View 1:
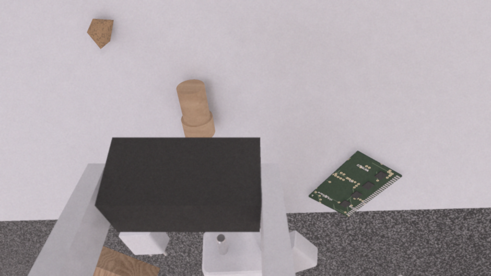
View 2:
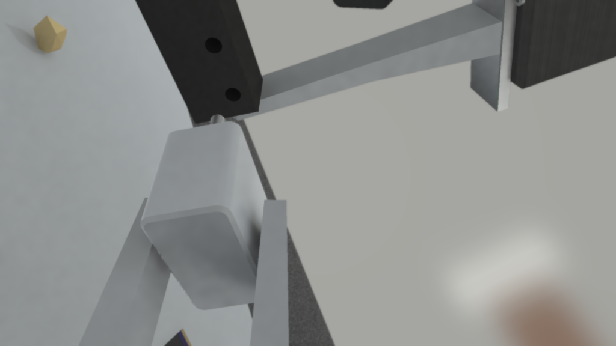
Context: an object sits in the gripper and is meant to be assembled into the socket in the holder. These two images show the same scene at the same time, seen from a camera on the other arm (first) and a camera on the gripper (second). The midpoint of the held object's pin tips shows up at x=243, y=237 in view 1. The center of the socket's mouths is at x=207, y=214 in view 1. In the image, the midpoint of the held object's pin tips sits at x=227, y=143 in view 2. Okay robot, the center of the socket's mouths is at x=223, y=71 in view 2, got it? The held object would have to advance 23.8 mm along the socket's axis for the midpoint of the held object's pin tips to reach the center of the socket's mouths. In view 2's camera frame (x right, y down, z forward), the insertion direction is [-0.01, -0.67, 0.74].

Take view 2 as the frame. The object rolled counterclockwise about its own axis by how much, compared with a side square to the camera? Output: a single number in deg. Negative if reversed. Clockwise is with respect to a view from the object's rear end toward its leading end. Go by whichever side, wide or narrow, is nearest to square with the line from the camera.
24
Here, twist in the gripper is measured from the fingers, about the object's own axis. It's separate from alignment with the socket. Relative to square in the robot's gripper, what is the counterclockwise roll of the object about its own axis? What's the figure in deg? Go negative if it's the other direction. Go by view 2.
12
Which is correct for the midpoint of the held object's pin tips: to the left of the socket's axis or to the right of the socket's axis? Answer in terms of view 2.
right
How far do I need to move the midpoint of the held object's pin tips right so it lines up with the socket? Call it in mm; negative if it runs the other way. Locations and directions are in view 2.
-7
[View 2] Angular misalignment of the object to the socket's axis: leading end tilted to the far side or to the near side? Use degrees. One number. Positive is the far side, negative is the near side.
1
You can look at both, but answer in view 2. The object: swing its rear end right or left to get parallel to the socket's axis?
left
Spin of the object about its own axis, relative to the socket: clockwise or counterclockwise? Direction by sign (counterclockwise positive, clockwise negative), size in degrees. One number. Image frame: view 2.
-2
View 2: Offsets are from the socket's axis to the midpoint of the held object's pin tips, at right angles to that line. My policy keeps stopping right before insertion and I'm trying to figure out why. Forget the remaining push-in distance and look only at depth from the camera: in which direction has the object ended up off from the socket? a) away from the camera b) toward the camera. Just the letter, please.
a
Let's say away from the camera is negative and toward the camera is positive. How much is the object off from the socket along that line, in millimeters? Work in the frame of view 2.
-11 mm
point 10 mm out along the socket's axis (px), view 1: x=209, y=224
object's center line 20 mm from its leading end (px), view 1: x=244, y=253
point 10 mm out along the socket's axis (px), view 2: x=219, y=86
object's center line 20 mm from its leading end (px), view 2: x=221, y=186
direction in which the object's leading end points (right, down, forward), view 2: [-0.05, -0.67, 0.74]
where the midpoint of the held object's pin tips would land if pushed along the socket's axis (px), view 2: x=236, y=102
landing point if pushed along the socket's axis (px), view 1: x=243, y=215
